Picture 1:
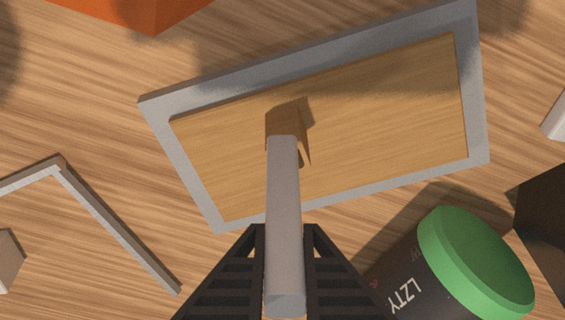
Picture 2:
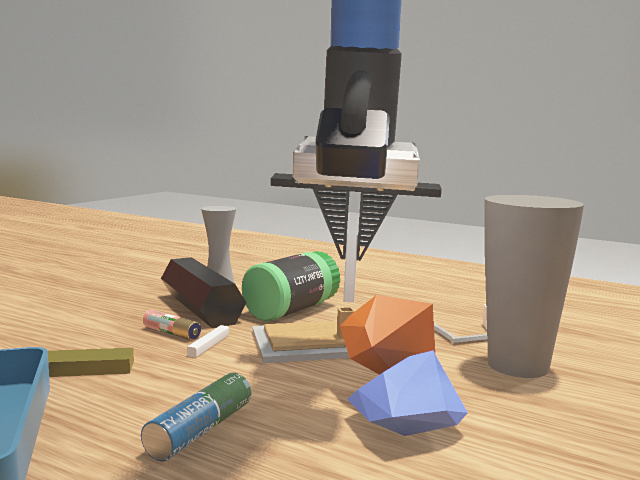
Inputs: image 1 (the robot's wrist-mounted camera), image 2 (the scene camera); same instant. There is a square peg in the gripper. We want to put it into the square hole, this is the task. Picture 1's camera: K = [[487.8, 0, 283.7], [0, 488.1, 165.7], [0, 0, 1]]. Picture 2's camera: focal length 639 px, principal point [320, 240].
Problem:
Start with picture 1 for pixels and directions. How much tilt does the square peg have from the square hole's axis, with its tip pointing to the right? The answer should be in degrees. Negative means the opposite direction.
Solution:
+1
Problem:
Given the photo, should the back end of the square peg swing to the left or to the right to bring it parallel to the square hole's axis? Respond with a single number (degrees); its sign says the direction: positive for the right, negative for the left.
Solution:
+1
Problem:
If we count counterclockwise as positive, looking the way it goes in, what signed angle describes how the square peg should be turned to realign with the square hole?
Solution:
18°
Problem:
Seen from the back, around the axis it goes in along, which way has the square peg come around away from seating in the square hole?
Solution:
Clockwise
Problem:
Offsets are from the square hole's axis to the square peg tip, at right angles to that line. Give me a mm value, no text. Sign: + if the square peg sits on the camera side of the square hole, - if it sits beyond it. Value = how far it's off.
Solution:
12.3
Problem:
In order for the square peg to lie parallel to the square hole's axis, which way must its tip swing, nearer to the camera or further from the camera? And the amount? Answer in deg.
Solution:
2 degrees further
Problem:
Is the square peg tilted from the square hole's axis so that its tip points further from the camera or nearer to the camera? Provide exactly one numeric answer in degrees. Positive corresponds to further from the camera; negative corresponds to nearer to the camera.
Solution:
-2
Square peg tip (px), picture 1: [281, 146]
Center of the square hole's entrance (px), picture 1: [288, 160]
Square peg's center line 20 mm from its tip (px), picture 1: [282, 199]
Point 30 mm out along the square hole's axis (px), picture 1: [293, 234]
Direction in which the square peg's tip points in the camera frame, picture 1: [-0.02, -0.64, 0.77]
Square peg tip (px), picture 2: [348, 300]
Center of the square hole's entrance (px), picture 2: [346, 309]
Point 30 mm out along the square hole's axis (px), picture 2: [347, 269]
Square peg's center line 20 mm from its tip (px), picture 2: [350, 273]
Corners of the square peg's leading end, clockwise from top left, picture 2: [343, 299], [354, 299], [354, 302], [343, 302]
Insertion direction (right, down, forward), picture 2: [-0.02, 0.98, 0.20]
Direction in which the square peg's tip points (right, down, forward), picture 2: [-0.04, 0.98, 0.17]
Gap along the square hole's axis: 10.2 mm
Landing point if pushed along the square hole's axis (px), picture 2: [348, 314]
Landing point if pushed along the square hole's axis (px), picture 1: [280, 125]
